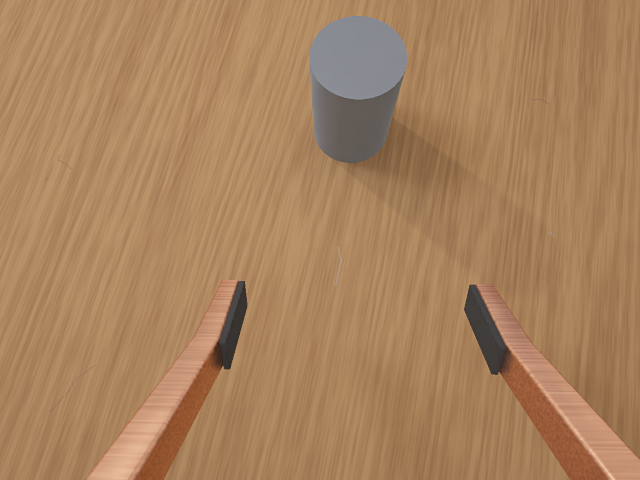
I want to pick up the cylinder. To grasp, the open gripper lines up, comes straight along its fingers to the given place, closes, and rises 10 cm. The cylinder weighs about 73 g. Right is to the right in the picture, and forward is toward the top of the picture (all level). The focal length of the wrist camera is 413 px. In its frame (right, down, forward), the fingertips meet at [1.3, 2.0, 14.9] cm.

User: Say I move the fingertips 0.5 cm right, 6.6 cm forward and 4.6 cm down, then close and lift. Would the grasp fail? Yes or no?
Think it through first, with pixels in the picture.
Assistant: Open fingertips: [279, 176] and [434, 177]
Their height above the table: 1.4 cm
Way in: clear.
Between the pads: nothing. They close 1.5 cm to the side of it.
Answer: Yes
